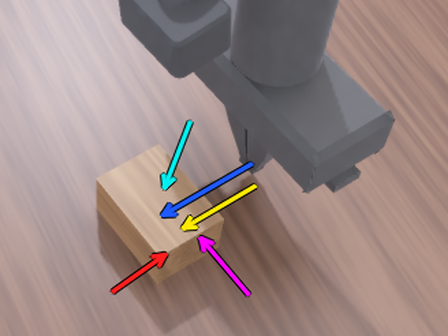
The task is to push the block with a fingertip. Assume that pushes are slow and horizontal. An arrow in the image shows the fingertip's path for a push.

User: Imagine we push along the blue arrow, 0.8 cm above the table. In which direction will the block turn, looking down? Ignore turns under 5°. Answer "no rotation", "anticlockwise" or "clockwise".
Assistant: no rotation
